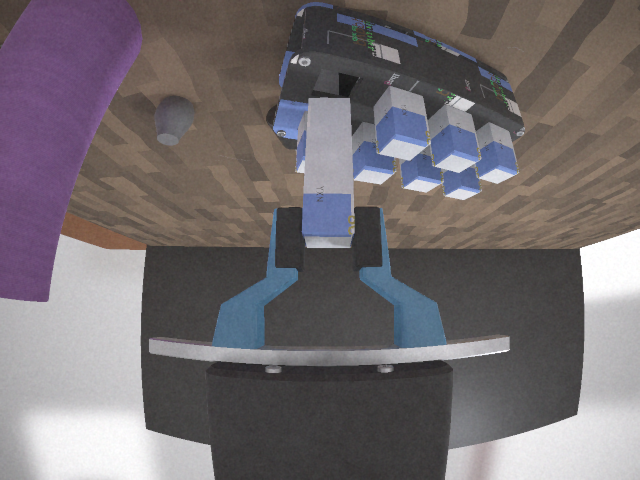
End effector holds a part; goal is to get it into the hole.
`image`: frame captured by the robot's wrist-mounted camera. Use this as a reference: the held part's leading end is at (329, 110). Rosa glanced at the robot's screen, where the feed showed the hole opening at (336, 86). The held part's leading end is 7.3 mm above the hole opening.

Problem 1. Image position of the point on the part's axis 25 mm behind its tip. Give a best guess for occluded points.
(329, 155)
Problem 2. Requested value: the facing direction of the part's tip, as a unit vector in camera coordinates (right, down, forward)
[0.01, -0.96, 0.29]
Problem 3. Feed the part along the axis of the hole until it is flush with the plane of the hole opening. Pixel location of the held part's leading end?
(329, 98)
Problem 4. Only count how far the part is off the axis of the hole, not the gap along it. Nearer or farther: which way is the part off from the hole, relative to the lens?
Farther
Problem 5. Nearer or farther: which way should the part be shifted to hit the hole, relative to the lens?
Nearer
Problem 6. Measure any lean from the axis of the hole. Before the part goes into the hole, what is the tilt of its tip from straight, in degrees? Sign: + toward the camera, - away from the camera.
-5°
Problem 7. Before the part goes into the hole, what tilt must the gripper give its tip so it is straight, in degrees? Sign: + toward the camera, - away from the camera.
+5°
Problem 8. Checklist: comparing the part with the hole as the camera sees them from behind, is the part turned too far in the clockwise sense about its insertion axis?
No
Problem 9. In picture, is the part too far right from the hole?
No
